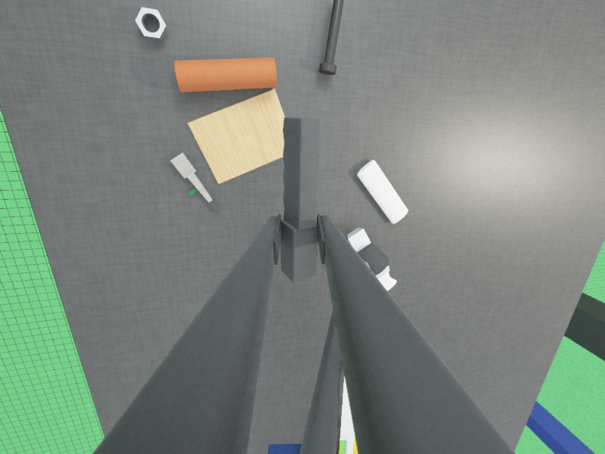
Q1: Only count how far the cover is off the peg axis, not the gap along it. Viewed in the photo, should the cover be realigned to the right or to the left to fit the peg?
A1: Right

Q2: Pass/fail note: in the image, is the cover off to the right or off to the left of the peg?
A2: Off to the left

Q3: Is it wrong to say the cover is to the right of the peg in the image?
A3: Yes

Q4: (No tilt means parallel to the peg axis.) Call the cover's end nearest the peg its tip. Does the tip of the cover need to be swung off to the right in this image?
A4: Yes.

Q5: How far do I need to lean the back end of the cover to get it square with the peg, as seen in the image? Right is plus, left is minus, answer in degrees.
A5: -2°

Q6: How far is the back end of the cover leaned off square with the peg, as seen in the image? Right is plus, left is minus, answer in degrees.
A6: 2°

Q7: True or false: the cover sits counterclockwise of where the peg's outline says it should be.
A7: True.

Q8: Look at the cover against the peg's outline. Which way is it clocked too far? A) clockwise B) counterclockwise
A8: B

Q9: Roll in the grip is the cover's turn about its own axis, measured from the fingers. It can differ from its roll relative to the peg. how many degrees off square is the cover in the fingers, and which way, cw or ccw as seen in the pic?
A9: 30° ccw

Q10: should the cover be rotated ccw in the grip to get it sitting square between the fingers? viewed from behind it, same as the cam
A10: no

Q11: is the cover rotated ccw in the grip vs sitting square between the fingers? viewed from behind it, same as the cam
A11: yes

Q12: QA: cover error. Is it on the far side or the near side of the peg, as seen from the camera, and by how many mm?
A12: Near side, 11.2 mm
